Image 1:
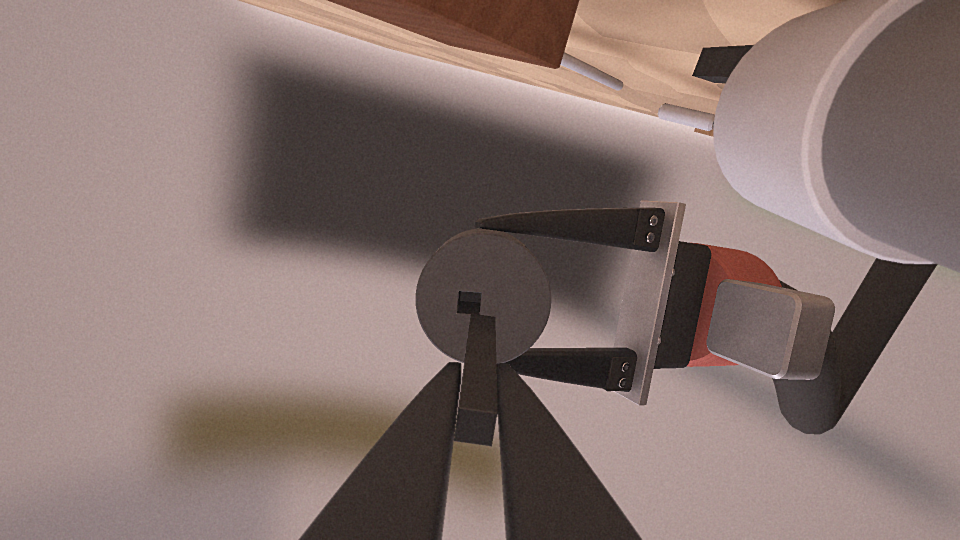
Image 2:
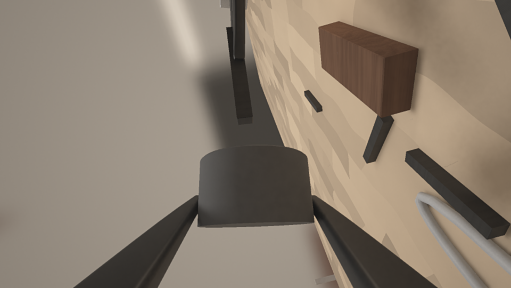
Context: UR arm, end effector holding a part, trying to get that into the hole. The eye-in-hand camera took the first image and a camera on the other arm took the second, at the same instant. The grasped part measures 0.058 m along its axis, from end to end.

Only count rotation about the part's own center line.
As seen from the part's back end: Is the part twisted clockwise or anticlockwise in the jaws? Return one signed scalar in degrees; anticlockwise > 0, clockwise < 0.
-6.7

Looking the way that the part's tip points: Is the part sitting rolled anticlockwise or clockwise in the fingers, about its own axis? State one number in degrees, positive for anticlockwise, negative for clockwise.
-6.7

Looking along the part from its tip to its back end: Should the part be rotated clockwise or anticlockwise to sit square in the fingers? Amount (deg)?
6.7 degrees clockwise

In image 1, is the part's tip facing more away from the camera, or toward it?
away

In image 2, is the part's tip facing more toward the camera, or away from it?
toward

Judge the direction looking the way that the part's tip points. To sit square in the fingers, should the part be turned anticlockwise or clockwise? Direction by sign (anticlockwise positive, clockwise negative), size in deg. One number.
6.7
